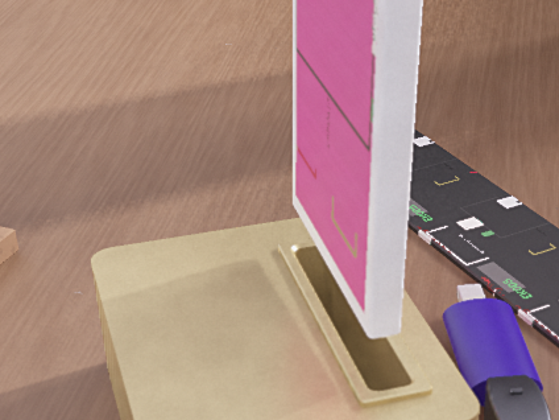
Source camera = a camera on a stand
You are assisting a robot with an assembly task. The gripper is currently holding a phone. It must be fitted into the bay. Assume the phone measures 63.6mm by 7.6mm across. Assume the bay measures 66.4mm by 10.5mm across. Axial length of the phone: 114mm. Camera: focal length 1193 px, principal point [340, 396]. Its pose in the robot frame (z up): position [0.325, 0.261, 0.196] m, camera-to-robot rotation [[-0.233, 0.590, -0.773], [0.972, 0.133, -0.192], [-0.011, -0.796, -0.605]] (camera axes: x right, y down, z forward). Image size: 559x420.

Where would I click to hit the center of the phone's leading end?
[342, 266]
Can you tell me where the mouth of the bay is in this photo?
[348, 308]
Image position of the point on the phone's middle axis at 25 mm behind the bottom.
[344, 173]
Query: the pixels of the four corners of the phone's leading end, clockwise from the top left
[296, 207], [316, 204], [395, 335], [372, 339]
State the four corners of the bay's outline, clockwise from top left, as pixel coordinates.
[291, 246], [329, 240], [415, 382], [370, 390]
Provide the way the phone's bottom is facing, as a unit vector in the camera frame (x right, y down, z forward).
[-0.02, 0.78, 0.62]
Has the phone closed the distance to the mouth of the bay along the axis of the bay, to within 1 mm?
No
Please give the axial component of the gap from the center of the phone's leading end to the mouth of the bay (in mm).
9
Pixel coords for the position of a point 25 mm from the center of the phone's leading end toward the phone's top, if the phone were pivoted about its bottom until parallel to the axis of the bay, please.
[341, 172]
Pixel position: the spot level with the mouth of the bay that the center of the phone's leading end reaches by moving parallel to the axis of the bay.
[342, 296]
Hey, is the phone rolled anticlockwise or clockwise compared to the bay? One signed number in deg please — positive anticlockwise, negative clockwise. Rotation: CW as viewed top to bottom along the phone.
0
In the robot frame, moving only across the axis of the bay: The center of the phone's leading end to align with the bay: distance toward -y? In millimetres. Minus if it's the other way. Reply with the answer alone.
-3
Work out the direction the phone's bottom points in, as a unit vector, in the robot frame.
[-0.01, -0.04, -1.00]
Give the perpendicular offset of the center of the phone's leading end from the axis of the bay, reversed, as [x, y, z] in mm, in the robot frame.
[4.9, 2.7, 0.0]
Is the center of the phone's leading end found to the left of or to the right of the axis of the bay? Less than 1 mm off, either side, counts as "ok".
Left
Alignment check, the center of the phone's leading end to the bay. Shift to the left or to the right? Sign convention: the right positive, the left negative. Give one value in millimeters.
+1
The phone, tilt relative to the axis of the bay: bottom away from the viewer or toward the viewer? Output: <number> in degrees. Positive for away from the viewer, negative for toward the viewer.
+1
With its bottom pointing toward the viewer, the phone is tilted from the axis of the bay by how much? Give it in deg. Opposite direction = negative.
-1
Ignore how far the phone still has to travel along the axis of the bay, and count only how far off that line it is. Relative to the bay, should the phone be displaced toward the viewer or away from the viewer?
Toward the viewer
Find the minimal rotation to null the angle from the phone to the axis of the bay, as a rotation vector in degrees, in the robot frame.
[2, -1, 0]
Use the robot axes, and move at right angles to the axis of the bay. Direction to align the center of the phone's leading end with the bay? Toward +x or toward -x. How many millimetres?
5 mm +x
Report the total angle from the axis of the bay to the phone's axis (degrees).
2
